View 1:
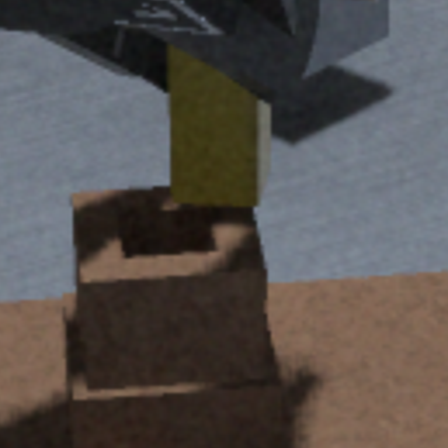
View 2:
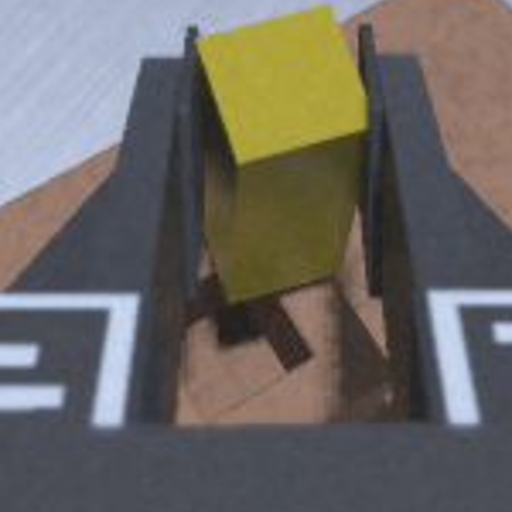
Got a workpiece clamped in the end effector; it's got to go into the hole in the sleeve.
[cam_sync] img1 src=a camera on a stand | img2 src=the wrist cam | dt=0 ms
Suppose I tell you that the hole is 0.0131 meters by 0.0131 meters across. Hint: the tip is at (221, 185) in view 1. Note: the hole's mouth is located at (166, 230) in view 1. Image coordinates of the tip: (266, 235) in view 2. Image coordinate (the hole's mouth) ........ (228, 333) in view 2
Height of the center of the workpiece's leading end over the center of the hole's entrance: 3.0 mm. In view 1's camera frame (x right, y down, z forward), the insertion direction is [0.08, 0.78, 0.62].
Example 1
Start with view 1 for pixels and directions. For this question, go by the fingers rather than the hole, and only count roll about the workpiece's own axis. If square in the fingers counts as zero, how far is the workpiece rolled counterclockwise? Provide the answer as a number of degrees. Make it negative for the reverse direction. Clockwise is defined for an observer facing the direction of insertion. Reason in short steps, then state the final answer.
Across its tip, its midline runs from (178, 183) to (264, 187)
Square in the fingers, that would run from (182, 178) to (260, 193)
So it's rolled about 17° counterclockwise
So: 17
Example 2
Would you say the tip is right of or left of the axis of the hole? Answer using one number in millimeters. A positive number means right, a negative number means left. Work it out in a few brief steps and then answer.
Tip at (221, 185), hole at (166, 230)
Gap along the axis ≈ 3.0 mm
Pushed straight in, it lands at (221, 204)
Its miss has a component of 55.4 px right
Scale that way ≈ 7.06 px/mm
Offset = 55.4 / 7.06 = 7.8 mm
So: 7.8
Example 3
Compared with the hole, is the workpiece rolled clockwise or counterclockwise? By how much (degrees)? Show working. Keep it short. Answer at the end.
Across its tip, its midline runs from (178, 183) to (264, 187)
Matched to the hole, that would run from (178, 188) to (264, 182)
So it's rolled about 14° clockwise
So: Clockwise, 14°
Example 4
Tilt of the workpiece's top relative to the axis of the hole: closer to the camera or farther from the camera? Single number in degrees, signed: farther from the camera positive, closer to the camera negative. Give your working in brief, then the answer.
Tip at (221, 185)
10 mm back along its center line: (220, 121)
If it were straight, that would be at (221, 122)
The difference has a component of 1.6 px farther from the camera
At about 3.35 px/mm, that's 1.6 / 3.35 = 0.5 mm
Its top leans asin(0.5 / 10) = 3° that way, so its tip points closer to the camera
So: 3
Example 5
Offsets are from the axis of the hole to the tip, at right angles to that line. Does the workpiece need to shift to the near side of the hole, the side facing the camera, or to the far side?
near
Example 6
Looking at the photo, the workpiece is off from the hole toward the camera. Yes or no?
No
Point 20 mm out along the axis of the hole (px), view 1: (164, 103)
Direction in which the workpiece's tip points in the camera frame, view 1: [0.08, 0.81, 0.58]
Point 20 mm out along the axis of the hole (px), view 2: (239, 274)
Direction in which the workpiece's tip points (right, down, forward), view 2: [-0.01, 0.47, 0.88]
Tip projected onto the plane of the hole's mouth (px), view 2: (264, 244)
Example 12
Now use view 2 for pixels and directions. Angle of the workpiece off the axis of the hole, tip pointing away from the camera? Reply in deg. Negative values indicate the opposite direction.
-2
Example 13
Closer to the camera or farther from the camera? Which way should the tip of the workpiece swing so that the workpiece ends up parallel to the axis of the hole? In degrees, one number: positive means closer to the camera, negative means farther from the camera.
-2
